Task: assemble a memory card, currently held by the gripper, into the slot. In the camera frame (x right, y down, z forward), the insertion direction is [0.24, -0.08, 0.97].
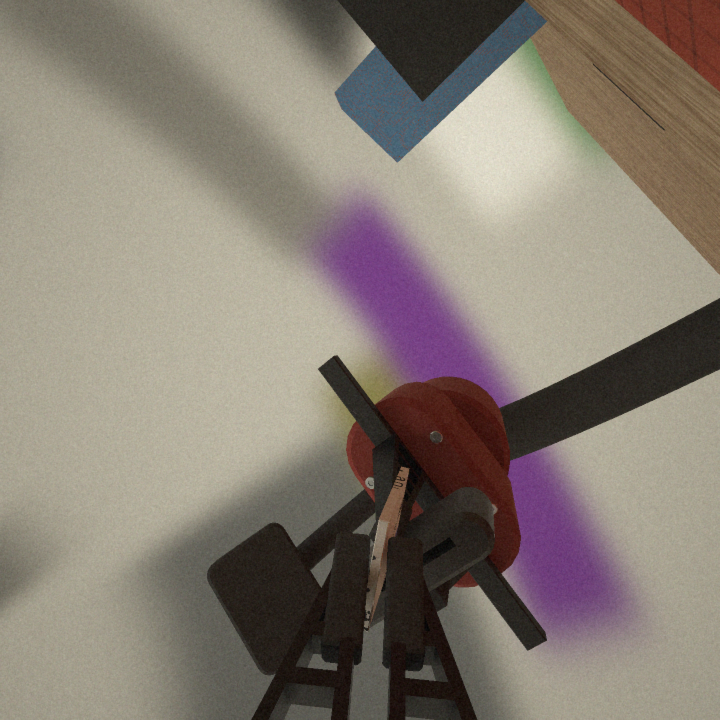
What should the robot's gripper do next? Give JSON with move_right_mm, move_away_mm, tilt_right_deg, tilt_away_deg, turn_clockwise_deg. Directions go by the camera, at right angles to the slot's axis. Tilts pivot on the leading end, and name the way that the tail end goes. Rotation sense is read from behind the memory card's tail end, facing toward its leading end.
{"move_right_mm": 9.0, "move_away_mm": 12.6, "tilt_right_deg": -2, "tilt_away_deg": -1, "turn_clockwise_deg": 41}
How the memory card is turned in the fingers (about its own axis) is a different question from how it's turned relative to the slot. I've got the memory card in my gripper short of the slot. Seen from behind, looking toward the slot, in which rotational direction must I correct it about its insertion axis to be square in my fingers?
Counter-clockwise
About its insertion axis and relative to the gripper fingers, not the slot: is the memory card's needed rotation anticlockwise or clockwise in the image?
anticlockwise
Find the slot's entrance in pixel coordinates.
x=415, y=565
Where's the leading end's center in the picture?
x=397, y=510
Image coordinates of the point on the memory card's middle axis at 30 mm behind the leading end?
x=375, y=571
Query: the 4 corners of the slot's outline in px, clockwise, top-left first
x=376, y=583, x=449, y=537, x=456, y=545, x=382, y=592
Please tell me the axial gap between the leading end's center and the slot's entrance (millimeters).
0.5 mm
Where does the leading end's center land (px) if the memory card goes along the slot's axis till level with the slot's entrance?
x=397, y=509
